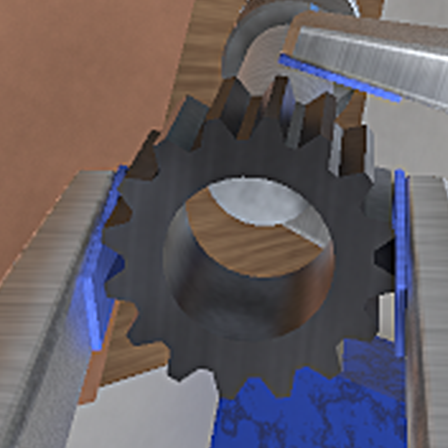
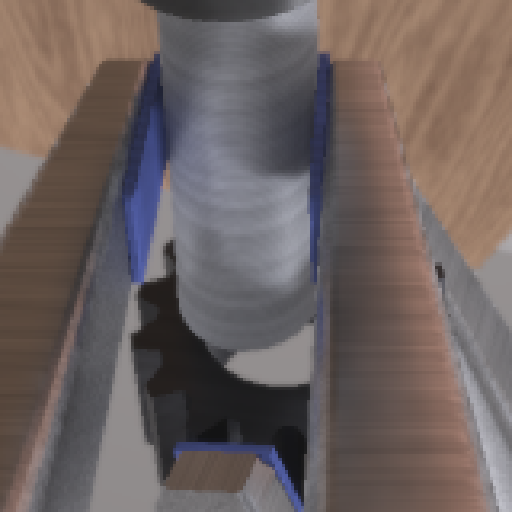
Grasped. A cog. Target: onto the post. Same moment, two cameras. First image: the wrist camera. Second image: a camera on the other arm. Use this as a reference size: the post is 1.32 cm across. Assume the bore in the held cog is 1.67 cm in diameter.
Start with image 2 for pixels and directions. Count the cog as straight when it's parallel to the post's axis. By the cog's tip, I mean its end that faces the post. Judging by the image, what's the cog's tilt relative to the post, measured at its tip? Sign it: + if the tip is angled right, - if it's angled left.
-2°
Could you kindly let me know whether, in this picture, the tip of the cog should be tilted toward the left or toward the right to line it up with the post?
The tip should be tilted toward the right.
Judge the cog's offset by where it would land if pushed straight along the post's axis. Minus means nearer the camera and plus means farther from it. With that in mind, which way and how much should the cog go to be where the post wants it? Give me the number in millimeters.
+1.4 mm
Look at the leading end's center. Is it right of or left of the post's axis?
right
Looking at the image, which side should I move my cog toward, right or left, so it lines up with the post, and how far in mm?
Left, 3.6 mm
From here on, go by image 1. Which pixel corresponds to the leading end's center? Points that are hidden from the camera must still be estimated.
(262, 203)
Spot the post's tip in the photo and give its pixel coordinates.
(264, 166)
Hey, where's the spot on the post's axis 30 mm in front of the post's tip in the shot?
(228, 306)
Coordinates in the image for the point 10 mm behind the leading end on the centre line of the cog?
(251, 248)
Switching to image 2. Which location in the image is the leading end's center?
(290, 304)
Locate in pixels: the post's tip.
(250, 289)
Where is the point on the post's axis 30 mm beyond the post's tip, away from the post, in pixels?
(260, 508)
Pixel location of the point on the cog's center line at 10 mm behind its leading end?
(297, 381)
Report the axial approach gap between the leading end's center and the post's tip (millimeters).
0.7
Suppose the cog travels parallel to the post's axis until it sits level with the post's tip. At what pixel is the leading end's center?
(290, 298)
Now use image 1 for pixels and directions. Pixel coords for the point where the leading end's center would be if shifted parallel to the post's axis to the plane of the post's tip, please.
(262, 201)
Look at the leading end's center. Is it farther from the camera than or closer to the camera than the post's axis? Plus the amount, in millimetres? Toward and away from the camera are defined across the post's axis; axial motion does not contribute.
3.8 mm farther
